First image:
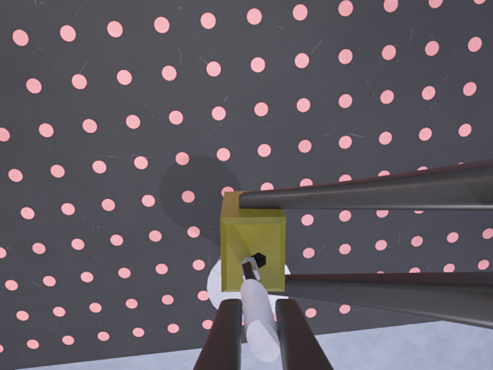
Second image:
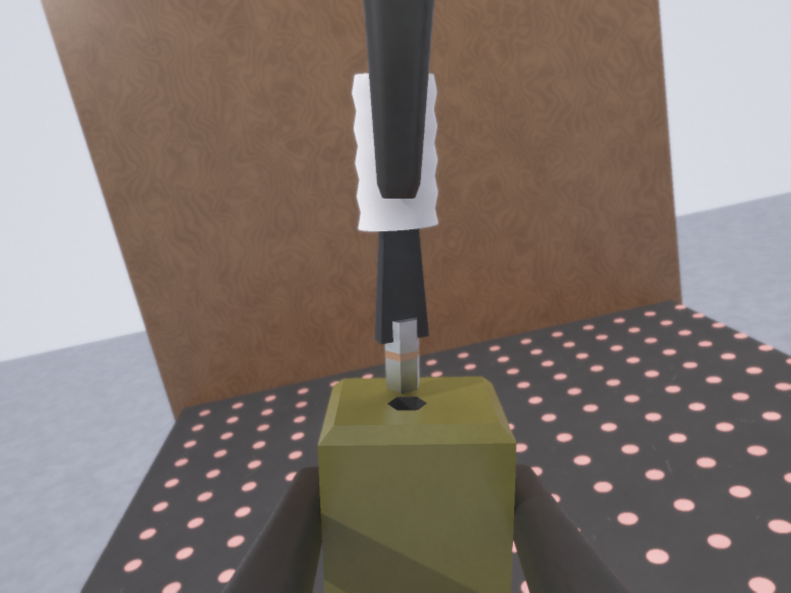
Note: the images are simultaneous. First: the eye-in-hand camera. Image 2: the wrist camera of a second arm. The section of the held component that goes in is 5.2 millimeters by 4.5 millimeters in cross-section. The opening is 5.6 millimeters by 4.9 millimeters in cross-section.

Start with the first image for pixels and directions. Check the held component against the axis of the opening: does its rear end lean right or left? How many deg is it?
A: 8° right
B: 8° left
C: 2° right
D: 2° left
C
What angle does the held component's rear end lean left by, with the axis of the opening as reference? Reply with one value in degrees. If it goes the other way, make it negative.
-2
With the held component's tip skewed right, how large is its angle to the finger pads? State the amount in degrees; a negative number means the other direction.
-4
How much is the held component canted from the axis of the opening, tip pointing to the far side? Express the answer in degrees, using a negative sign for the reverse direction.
-1
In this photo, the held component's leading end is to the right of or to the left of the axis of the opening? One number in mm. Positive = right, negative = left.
-3.2
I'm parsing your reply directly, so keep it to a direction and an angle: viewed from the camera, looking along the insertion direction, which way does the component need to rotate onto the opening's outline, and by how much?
clockwise 23°
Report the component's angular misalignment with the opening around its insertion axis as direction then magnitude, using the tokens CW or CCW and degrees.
CCW 23
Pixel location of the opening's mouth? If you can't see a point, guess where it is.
(258, 260)
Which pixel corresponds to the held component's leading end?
(248, 263)
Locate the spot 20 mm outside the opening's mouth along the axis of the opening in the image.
(262, 287)
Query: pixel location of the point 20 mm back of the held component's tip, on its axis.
(254, 292)
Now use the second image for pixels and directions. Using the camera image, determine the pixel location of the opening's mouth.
(407, 403)
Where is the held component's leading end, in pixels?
(403, 386)
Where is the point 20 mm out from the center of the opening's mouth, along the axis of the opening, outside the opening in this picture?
(405, 262)
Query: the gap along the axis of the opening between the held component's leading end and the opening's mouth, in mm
1.3 mm
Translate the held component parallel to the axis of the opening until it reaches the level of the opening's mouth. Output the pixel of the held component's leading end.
(403, 394)
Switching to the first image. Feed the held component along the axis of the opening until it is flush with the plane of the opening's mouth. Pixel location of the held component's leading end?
(248, 262)
